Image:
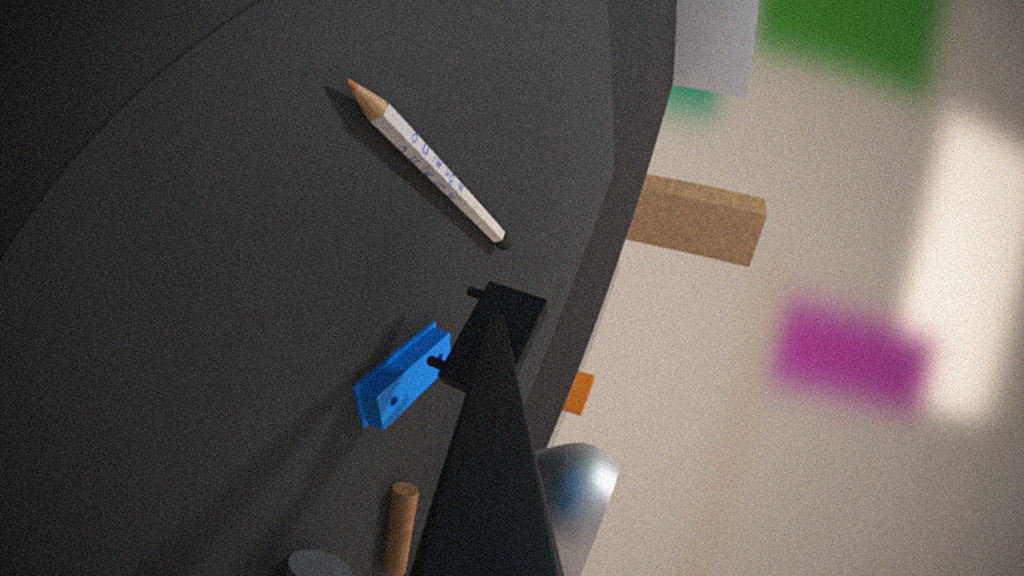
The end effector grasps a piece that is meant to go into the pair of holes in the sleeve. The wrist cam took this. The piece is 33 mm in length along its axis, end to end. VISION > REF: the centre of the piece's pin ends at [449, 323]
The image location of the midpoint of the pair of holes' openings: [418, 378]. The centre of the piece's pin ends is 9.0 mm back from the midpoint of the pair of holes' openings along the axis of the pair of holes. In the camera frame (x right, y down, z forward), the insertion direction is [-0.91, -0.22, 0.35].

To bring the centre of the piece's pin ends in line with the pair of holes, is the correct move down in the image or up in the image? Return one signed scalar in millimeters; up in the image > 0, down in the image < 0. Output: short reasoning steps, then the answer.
Leading end at [449, 323], pair of holes at [418, 378]
Gap along the axis ≈ 9.0 mm
Pushed straight in, it lands at [429, 318]
Its miss has a component of 61.3 px up in the image
Scale that way ≈ 2.47 px/mm
Offset = 61.3 / 2.47 = 24.8 mm
=> -24.8
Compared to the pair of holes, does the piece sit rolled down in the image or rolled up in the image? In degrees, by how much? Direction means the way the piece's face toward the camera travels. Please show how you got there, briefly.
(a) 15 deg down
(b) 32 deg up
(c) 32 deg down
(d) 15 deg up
Across its leading end, its midline runs from [426, 364] to [470, 286]
Matched to the pair of holes, that would run from [422, 346] to [471, 304]
So it's rolled about 32° down in the image
=> c
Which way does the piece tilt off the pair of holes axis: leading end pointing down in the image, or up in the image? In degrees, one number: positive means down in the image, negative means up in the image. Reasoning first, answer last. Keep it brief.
Leading end at [449, 323]
30 mm back along its center line: [519, 350]
If it were straight, that would be at [519, 344]
The difference has a component of 5.2 px down in the image
At about 2.74 px/mm, that's 5.2 / 2.74 = 1.9 mm
Its rear end leans asin(1.9 / 30) = 4° that way, so its leading end points up in the image
=> -4
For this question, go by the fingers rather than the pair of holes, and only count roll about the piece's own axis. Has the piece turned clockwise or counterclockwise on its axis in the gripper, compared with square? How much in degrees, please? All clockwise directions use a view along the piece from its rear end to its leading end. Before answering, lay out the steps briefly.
Across its leading end, its midline runs from [426, 364] to [470, 286]
Square in the fingers, that would run from [422, 346] to [471, 304]
So it's rolled about 32° counterclockwise
=> counterclockwise, 32 deg
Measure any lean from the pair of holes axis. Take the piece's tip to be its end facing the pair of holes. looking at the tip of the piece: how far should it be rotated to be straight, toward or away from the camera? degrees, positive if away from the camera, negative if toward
+4°
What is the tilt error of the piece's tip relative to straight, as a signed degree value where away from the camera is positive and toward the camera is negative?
-4°
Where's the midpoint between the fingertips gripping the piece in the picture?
[493, 340]
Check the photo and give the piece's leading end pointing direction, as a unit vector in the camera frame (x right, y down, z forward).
[-0.91, -0.30, 0.30]
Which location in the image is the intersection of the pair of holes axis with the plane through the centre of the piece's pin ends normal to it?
[436, 385]
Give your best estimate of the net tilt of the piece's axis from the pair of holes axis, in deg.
5 deg
